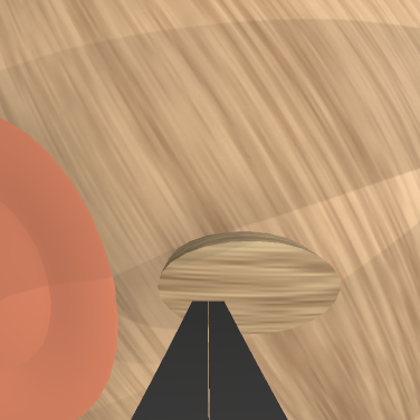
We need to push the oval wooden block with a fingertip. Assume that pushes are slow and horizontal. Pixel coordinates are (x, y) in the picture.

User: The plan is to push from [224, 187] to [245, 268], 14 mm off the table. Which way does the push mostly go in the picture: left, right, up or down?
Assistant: down

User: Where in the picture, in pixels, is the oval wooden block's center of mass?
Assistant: [248, 280]

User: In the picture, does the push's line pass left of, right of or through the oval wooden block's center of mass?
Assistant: Through it

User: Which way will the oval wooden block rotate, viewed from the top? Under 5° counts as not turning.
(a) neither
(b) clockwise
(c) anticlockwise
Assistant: a
